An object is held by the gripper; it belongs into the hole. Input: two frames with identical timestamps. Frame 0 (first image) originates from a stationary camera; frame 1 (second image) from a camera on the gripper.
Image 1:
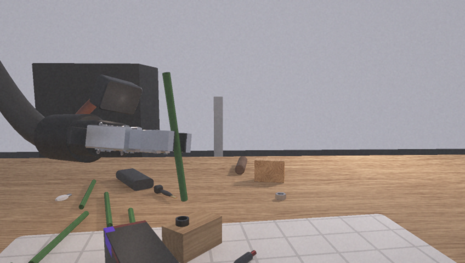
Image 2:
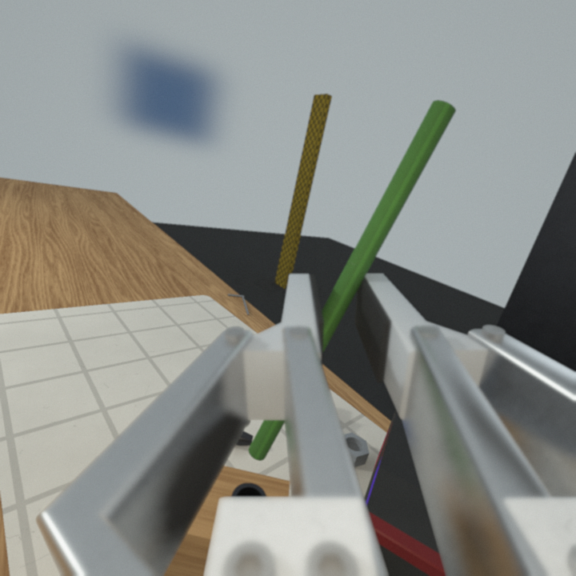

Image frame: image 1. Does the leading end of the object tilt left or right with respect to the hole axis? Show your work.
Leading end at [184, 199]
50 mm back along its center line: [178, 159]
If it were straight, that would be at [183, 156]
The difference has a component of 4.9 px left
At about 0.93 px/mm, that's 4.9 / 0.93 = 5.3 mm
Its back end leans asin(5.3 / 50) = 6° that way, so its leading end points right
So: right

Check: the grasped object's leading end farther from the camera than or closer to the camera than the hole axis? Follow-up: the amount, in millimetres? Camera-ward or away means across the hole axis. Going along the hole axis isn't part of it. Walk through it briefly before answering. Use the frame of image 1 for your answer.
Image 1: leading end at [184, 199], hole at [182, 218]
Image 2: leading end at [257, 452], hole at [249, 498]
Let g be the gap along the axis, d the offset away from image 1's camera, and s the offset to the right in image 1
s ≈ 2.7 mm
In image 1 it looks 20.3 mm out along the axis: 0.93 g + 0.37 d = 20.3
In image 2 it looks 16.1 mm out along the axis: 0.63 g - 0.58 d + 0.52 s = 16.1
Solving: g = 22.3 mm, d = -1.1 mm
So: closer, 1.1 mm

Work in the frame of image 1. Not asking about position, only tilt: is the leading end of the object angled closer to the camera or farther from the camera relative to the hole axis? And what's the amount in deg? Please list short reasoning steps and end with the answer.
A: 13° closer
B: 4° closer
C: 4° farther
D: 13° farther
If it were straight, the object would be seen about 71° from end-on
It's seen about 58° from end-on
Its back end leans 71 - 58 = 13° closer to the camera, so its leading end points farther from the camera
So: D

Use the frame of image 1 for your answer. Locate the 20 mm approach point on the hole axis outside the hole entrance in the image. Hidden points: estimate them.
[181, 201]

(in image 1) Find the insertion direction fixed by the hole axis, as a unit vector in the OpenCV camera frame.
[0.00, 0.99, 0.14]

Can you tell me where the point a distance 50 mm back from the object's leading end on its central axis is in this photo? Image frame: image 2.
[311, 352]

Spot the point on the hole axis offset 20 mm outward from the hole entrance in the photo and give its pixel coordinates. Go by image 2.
[257, 463]

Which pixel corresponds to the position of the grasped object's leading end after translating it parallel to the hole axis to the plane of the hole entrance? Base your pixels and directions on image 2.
[247, 492]

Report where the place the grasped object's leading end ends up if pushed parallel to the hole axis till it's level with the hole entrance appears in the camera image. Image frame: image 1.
[184, 218]

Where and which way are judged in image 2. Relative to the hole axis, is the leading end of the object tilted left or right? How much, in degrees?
left, 13°

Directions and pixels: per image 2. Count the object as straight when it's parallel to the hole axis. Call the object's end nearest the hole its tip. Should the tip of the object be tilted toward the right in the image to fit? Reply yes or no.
yes

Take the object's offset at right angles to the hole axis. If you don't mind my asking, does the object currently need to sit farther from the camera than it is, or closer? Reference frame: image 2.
closer

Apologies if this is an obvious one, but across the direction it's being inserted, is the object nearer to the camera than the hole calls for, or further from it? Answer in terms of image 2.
further
